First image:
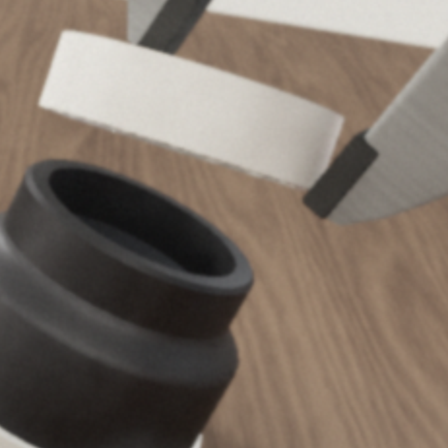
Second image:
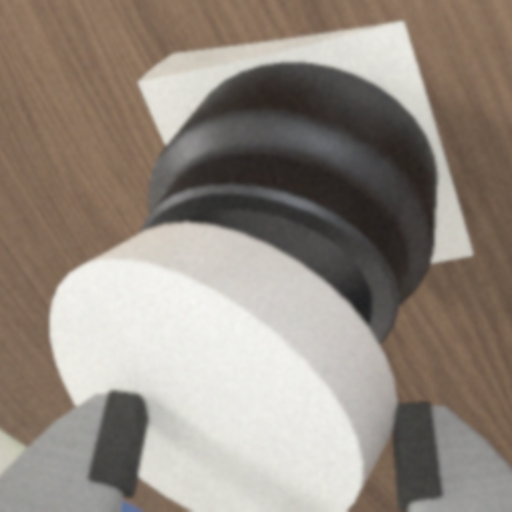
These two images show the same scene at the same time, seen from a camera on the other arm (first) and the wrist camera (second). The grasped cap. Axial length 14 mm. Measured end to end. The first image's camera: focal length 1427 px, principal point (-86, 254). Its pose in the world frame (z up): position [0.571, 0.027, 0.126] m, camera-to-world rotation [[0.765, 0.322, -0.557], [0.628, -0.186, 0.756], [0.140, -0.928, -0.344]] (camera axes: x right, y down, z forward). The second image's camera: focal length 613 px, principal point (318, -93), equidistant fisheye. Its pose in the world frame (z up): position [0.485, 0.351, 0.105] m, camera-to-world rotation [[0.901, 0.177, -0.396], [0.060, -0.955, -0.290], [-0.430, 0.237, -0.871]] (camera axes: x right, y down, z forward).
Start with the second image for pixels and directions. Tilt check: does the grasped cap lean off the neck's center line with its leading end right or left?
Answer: Right
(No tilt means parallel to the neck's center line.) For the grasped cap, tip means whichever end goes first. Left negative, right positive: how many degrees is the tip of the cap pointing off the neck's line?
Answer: 15.9°
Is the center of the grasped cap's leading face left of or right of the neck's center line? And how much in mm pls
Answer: Right, 0.6 mm
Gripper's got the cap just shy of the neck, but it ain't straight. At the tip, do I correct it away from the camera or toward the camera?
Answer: Toward
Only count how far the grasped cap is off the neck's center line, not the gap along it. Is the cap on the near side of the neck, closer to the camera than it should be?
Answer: No
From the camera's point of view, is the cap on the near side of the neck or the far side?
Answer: The far side.
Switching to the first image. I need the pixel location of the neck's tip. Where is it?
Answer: (142, 220)
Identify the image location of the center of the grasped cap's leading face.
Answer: (176, 149)
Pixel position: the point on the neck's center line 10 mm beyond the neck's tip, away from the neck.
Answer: (166, 174)
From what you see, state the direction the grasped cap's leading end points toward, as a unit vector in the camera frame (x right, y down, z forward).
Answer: [-0.30, 0.95, 0.11]
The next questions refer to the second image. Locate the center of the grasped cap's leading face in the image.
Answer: (235, 366)
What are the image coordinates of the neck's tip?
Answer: (260, 294)
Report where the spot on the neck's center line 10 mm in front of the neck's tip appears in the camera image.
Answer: (244, 334)
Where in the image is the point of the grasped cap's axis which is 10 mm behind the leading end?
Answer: (200, 400)
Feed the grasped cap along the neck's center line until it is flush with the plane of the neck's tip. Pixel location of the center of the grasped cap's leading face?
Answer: (261, 302)
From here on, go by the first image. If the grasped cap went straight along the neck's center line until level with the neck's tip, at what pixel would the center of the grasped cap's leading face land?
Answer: (138, 221)
